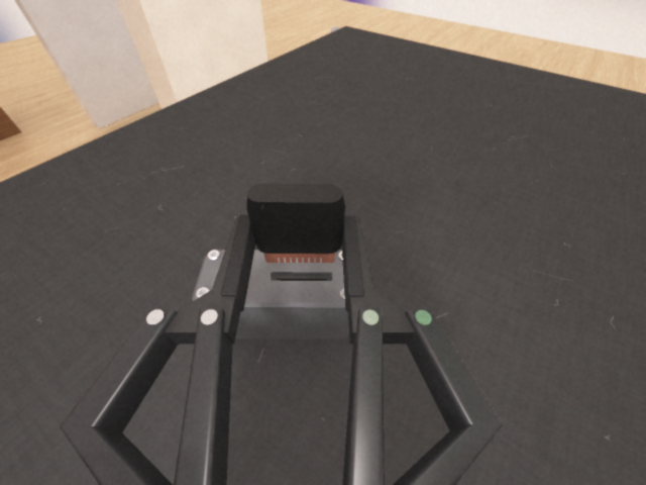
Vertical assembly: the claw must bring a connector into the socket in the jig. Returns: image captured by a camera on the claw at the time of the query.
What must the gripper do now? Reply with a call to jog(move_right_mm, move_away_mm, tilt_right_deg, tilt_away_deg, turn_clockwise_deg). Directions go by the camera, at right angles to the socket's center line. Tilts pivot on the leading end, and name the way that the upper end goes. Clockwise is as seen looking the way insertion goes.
jog(0.0, 0.0, 0, 0, 0)
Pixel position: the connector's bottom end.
(300, 259)
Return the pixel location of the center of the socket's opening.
(301, 276)
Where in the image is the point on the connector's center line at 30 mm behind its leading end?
(296, 209)
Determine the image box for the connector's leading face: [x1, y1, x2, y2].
[265, 255, 334, 263]
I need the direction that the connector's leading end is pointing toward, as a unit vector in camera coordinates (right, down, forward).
[-0.02, 0.63, 0.78]
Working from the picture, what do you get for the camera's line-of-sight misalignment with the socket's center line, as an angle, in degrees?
33 degrees
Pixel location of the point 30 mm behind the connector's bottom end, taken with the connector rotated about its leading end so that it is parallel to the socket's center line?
(296, 209)
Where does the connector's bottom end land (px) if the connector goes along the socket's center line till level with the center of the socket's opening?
(301, 276)
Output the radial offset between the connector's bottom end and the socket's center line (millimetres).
0.0 mm
